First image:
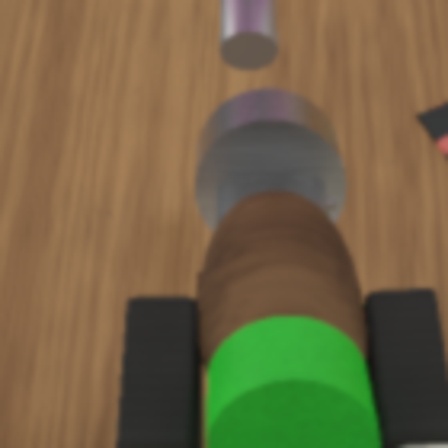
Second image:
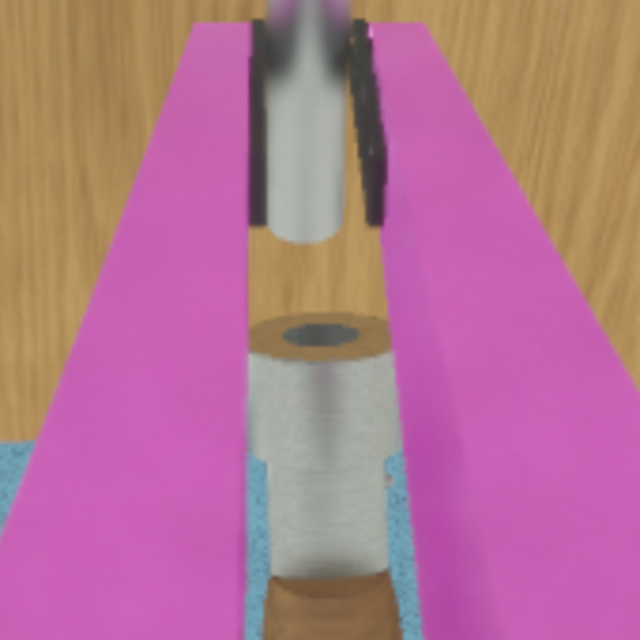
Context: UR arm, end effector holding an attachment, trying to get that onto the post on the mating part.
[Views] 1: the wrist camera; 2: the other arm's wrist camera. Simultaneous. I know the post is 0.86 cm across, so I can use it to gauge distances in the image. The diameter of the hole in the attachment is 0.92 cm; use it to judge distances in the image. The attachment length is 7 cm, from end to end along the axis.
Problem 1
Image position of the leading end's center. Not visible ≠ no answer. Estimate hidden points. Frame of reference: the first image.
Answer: [267, 153]
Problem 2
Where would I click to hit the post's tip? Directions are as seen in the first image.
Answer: [248, 51]
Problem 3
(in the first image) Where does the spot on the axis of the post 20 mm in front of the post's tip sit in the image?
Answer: [249, 156]
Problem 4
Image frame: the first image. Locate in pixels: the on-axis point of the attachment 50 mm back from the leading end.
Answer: [283, 338]
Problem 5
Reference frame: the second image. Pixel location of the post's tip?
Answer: [303, 217]
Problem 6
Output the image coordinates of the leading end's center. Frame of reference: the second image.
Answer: [320, 334]
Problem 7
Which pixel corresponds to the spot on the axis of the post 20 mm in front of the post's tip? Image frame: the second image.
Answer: [300, 349]
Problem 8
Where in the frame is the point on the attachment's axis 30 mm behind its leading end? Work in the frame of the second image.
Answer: [330, 586]
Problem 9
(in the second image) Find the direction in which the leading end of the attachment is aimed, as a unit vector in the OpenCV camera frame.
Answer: [-0.04, -1.00, -0.04]
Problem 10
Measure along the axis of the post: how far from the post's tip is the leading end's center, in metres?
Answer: 0.019 m
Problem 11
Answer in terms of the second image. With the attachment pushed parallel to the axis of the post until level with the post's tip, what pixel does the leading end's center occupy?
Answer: [325, 210]
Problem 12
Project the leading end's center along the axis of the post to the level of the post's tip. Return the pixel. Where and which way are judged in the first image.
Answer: [265, 55]
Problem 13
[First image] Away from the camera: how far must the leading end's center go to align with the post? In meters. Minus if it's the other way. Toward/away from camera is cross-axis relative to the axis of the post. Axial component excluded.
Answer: -0.001
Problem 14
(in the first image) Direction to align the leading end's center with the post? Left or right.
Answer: Left
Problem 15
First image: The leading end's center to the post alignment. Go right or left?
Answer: Left
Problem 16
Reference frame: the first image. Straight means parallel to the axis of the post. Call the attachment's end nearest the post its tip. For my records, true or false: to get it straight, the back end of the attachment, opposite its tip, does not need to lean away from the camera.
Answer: False
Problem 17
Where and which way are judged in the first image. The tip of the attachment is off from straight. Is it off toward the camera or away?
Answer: away
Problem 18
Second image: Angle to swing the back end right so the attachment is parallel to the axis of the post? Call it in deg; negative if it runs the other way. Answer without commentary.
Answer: -3.8
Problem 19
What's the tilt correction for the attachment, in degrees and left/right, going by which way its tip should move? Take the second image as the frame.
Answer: 3.8° right
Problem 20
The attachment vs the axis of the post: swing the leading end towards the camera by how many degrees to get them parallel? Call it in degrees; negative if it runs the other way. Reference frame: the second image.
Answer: 28.1
